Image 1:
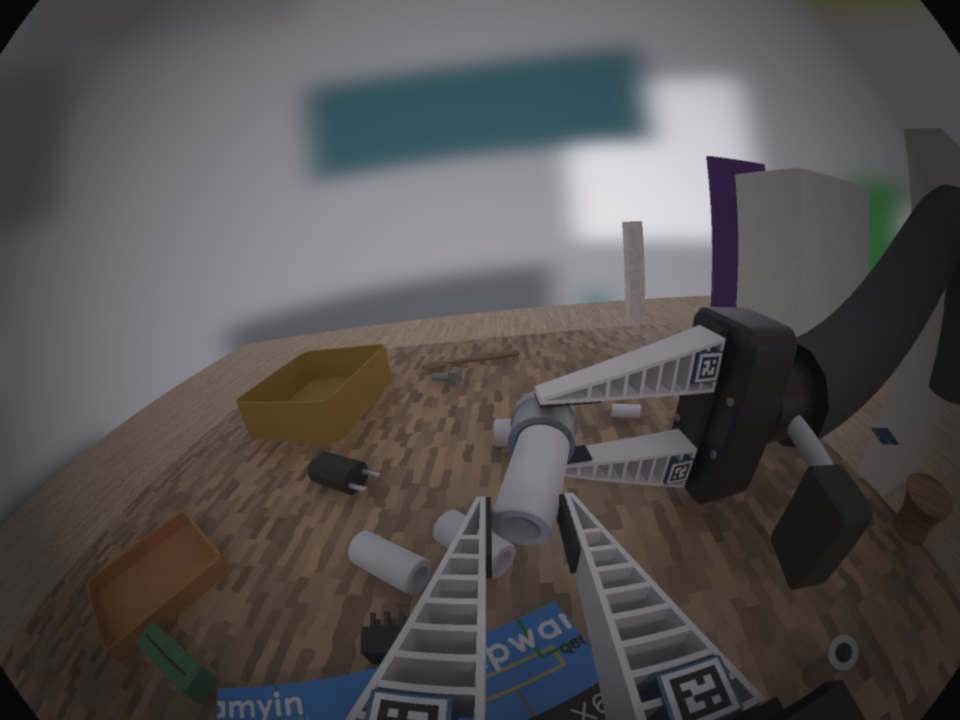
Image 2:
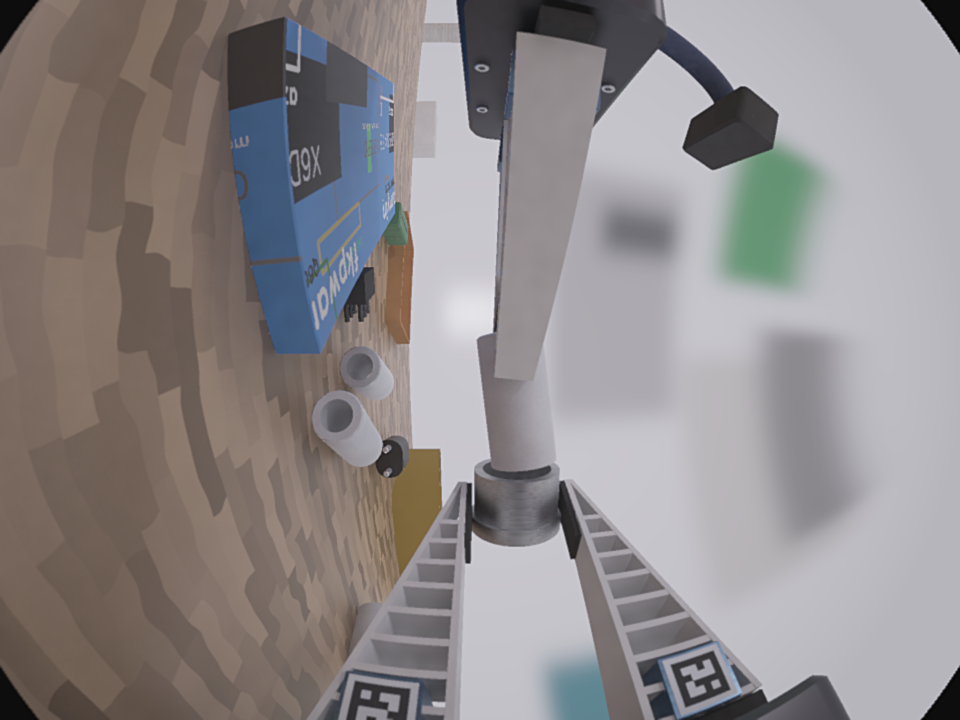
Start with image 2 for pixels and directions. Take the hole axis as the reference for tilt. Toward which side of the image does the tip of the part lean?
Right
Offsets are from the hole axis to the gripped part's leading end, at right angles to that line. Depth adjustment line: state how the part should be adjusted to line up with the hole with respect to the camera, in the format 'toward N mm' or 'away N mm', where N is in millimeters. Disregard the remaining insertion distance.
away 0.9 mm
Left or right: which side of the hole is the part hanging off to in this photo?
right
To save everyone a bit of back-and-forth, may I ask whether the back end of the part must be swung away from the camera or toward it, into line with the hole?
Toward
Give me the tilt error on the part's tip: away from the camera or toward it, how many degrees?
Toward the camera, 4°
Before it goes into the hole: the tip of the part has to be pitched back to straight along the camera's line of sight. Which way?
Away from the lens
